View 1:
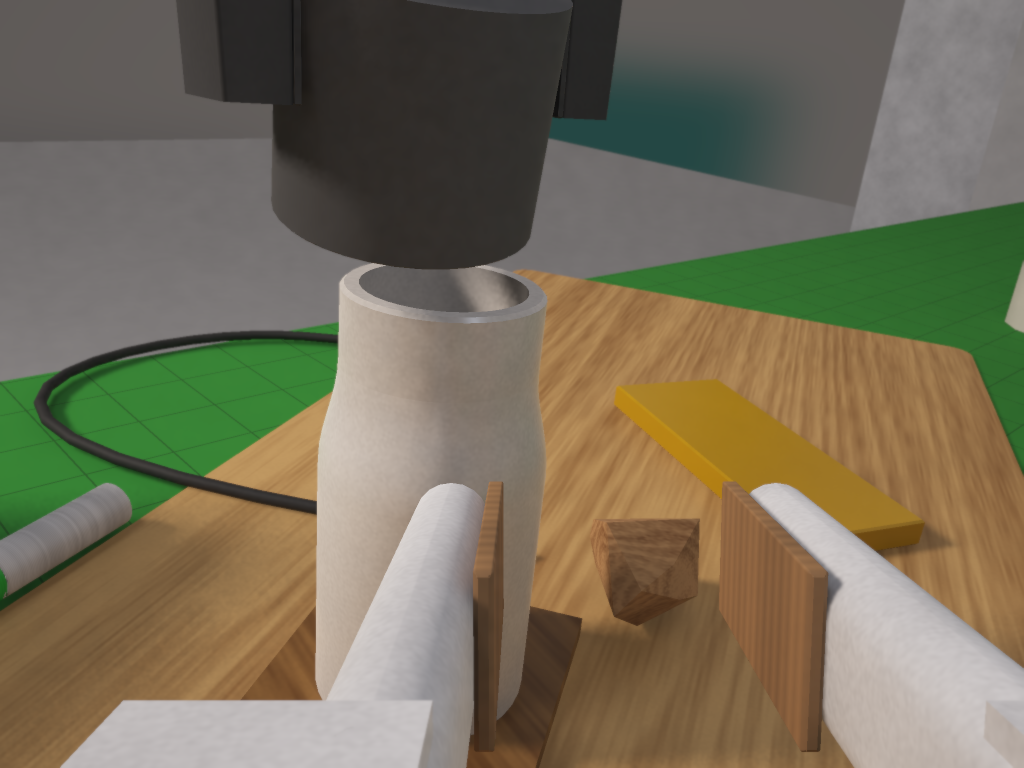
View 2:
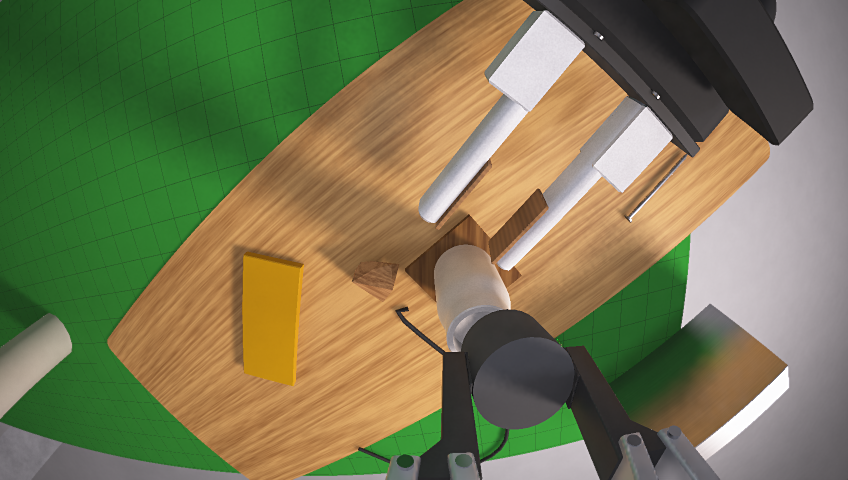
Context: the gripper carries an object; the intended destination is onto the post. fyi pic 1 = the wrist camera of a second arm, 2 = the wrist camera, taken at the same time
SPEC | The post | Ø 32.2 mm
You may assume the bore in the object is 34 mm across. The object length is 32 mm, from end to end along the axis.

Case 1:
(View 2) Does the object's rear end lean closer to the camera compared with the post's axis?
yes
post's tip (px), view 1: (445, 285)
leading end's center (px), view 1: (404, 213)
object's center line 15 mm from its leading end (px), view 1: (414, 110)
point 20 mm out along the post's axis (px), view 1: (453, 154)
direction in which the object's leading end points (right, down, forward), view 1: [-0.17, 0.83, 0.53]
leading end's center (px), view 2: (504, 350)
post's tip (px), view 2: (482, 337)
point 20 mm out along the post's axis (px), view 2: (489, 363)
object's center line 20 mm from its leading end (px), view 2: (516, 371)
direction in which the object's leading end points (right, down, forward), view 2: [-0.05, -0.13, 0.99]
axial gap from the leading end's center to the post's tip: 11.6 mm
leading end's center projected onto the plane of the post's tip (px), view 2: (499, 336)
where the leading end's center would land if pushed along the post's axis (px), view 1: (400, 289)
